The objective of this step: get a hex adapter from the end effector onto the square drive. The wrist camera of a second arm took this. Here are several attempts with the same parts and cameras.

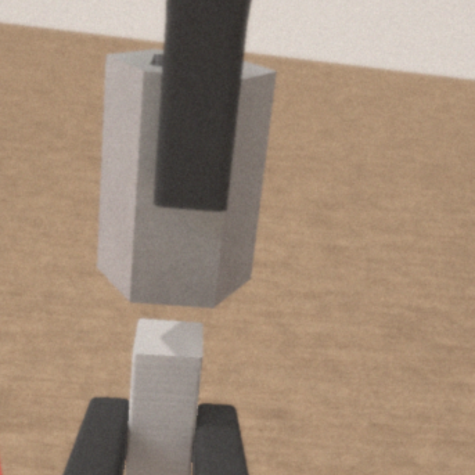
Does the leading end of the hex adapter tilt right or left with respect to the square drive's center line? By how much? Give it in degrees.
0 deg

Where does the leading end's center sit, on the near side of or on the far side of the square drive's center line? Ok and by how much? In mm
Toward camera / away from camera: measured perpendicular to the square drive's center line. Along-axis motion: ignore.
0.0 mm

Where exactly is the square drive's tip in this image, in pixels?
(169, 337)

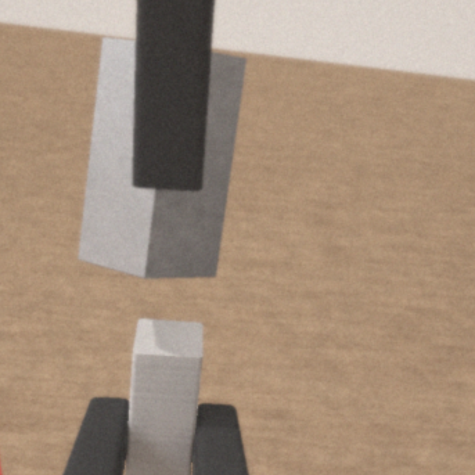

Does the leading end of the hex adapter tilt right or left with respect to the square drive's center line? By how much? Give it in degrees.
left, 3 deg

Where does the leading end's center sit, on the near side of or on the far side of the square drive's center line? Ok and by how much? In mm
far side, 3.0 mm

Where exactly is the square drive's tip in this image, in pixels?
(169, 337)

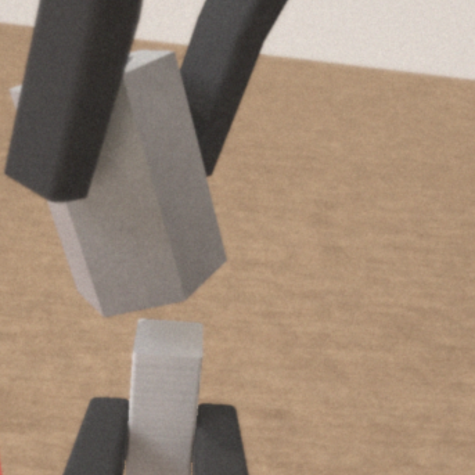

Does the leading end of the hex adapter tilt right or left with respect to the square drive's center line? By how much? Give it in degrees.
right, 19 deg

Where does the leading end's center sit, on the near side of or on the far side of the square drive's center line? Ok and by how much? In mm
near side, 0.3 mm

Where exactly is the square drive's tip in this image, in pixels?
(169, 337)

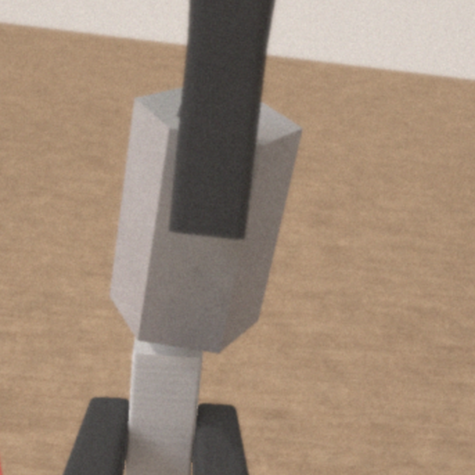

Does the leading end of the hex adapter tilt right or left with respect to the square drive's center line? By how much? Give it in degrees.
left, 4 deg

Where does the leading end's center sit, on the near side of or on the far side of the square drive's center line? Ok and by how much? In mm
far side, 0.1 mm

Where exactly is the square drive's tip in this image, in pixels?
(169, 337)

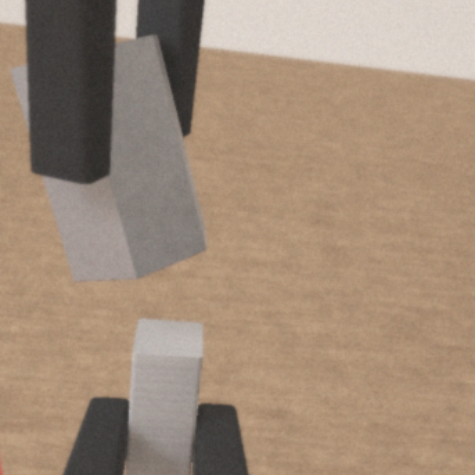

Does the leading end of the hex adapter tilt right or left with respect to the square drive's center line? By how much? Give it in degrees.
right, 18 deg

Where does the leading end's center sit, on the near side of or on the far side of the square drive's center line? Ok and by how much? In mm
far side, 5.2 mm

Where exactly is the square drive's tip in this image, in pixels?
(169, 337)

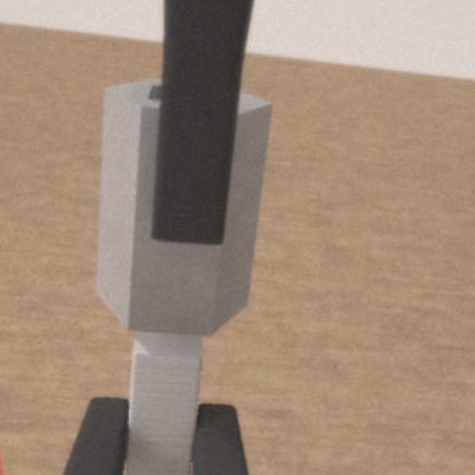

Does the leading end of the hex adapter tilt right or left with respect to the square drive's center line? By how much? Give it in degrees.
0 deg

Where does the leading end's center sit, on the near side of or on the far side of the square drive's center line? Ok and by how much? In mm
0.0 mm

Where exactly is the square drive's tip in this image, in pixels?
(169, 337)

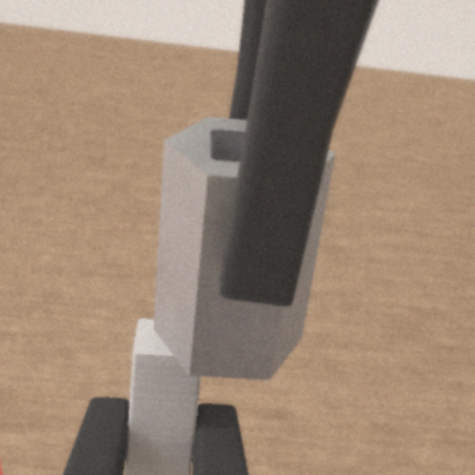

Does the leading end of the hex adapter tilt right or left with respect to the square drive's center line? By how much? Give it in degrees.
0 deg

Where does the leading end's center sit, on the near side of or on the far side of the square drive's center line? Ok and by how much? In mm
near side, 0.2 mm

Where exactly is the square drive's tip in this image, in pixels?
(169, 337)

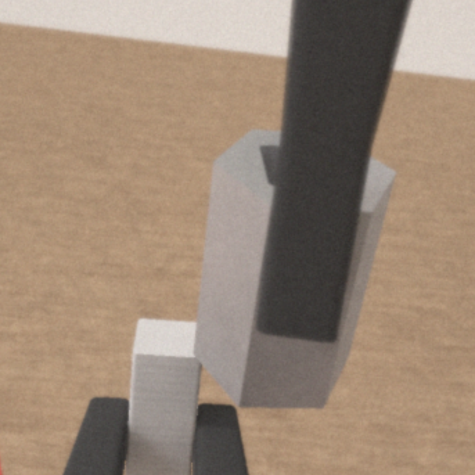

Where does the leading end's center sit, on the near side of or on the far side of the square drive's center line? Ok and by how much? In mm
near side, 7.0 mm

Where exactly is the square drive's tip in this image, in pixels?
(169, 337)
